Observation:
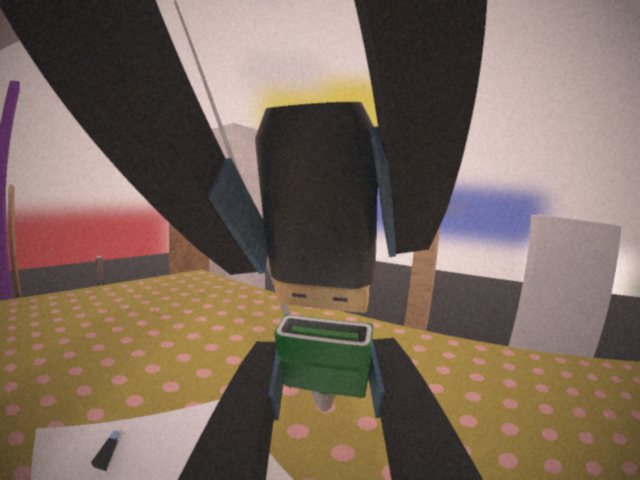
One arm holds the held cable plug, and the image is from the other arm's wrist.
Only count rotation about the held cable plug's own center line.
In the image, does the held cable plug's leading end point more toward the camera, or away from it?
away
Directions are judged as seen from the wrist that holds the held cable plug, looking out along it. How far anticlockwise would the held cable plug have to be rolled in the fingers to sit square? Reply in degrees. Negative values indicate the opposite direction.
+7
